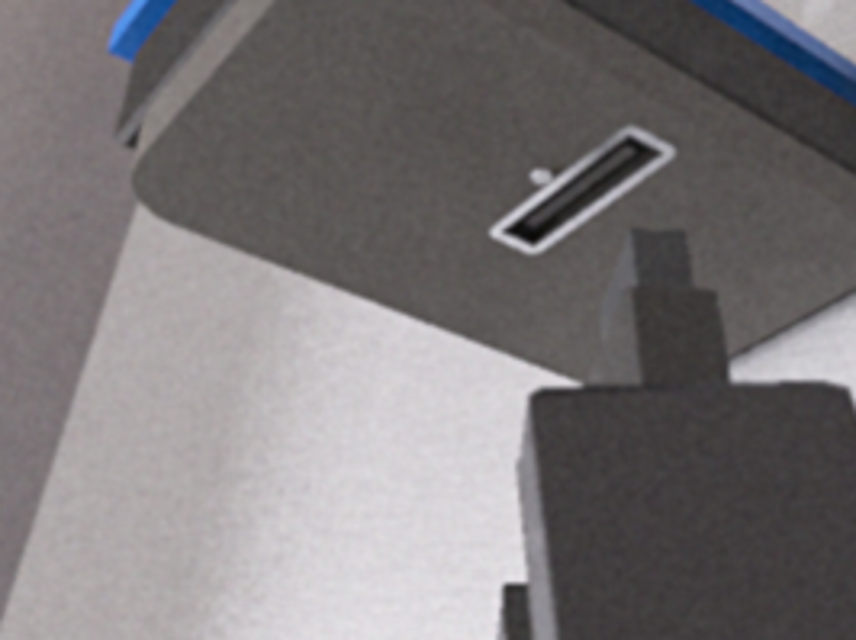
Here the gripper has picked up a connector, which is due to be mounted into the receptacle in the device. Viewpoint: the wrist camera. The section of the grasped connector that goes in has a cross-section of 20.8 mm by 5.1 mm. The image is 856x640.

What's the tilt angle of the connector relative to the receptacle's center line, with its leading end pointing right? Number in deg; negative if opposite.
6

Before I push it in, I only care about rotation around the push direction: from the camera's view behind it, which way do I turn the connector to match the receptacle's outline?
Clockwise

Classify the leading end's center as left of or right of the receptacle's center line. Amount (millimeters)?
right, 4.5 mm

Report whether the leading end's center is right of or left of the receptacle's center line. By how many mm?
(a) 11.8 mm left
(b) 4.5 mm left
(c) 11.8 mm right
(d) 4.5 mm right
d

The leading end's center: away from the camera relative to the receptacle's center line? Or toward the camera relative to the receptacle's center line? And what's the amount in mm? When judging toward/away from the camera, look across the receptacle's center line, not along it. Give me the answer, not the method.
toward, 1.6 mm

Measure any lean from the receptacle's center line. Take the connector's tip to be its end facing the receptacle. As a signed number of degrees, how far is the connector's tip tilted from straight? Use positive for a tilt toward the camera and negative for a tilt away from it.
+10°

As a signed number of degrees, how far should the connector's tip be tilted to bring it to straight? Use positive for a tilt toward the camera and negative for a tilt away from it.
-10°

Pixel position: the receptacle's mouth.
(578, 193)

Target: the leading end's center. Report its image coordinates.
(638, 272)

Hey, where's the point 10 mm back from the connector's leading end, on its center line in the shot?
(650, 372)

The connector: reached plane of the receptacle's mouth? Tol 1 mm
no

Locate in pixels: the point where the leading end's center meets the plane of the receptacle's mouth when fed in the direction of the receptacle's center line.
(617, 178)

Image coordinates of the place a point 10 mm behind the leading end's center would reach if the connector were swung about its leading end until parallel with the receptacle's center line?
(659, 363)
